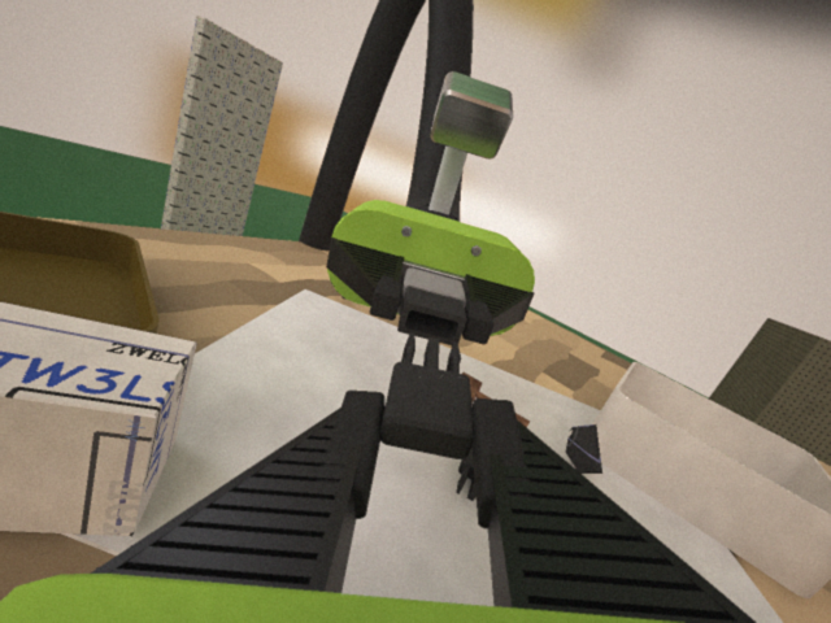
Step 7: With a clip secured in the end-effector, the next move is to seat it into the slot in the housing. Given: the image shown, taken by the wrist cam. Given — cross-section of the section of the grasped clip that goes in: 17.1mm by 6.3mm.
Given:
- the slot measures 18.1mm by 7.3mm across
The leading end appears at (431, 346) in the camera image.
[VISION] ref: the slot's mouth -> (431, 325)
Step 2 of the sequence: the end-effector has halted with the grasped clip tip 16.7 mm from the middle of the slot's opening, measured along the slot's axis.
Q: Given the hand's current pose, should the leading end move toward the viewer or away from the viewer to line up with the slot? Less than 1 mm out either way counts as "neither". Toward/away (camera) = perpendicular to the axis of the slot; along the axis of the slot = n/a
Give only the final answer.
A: neither
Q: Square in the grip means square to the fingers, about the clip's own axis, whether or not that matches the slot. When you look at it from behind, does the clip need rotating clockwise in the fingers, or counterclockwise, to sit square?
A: counterclockwise
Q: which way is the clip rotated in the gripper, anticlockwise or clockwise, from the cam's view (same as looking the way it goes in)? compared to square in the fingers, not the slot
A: clockwise
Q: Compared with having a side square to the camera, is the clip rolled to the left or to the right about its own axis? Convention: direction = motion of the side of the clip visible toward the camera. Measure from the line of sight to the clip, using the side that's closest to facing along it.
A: right
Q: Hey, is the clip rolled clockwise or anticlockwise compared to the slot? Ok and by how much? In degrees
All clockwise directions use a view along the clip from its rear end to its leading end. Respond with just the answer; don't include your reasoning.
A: anticlockwise, 2.9 degrees
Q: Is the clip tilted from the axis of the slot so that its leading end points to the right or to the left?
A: right
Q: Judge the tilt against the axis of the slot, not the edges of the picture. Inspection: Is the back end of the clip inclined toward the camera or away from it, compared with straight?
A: The back end is inclined 6.5° away from the camera.
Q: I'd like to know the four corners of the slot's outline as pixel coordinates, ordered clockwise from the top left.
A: (409, 309), (459, 322), (453, 340), (404, 327)
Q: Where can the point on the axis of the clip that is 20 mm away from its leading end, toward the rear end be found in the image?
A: (429, 386)
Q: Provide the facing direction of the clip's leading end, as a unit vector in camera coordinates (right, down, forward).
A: [0.06, -0.49, 0.87]
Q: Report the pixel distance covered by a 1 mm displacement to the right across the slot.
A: 2.9
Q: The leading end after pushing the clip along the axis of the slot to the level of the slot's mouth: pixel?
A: (431, 324)
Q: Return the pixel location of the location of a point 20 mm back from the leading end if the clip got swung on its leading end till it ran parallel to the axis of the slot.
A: (432, 379)
